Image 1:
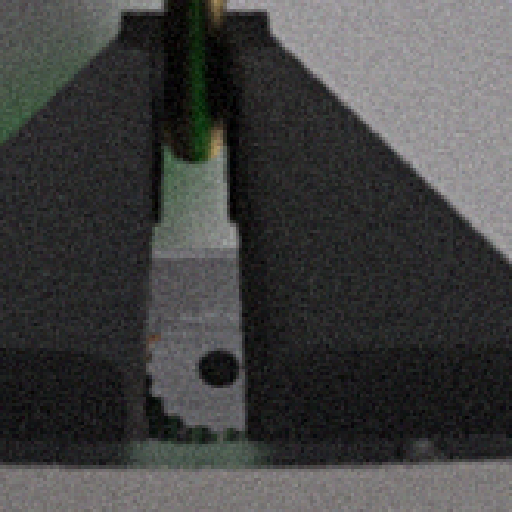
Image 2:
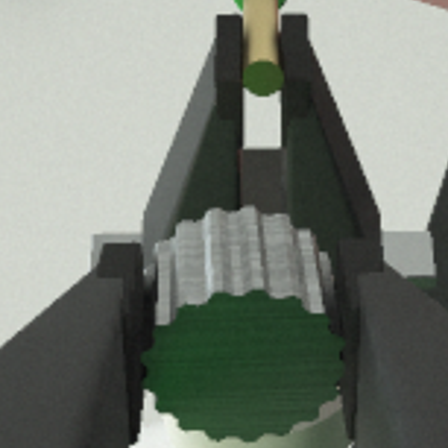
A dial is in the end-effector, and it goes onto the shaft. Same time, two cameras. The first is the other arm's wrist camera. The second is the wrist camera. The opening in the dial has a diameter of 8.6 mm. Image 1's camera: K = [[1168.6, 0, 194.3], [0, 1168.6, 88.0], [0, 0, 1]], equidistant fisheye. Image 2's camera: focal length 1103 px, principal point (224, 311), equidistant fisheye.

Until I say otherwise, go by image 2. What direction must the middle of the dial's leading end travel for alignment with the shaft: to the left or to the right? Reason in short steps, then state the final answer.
Leading end at (237, 285), shaft at (263, 78)
Gap along the axis ≈ 70.3 mm
Pushed straight on, it lands at (239, 78)
Its miss has a component of 23.3 px to the left
Scale that way ≈ 4.94 px/mm
Offset = 23.3 / 4.94 = 4.7 mm
Final answer: right
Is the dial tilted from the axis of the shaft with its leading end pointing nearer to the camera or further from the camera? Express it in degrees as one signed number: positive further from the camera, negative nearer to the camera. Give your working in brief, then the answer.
If it were straight, the dial would be seen about 37° from end-on
It's seen about 38° from end-on
Its tail end leans 38 - 37 = 1° further from the camera, so its leading end points nearer to the camera
Final answer: -1
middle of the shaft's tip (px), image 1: (194, 141)
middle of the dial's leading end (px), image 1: (219, 368)
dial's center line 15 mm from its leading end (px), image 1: (213, 403)
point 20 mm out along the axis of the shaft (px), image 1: (194, 220)
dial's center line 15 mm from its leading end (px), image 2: (243, 351)
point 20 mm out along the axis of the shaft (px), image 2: (264, 125)
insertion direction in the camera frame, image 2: [0.02, -0.62, 0.79]
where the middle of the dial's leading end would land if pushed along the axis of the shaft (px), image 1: (227, 141)
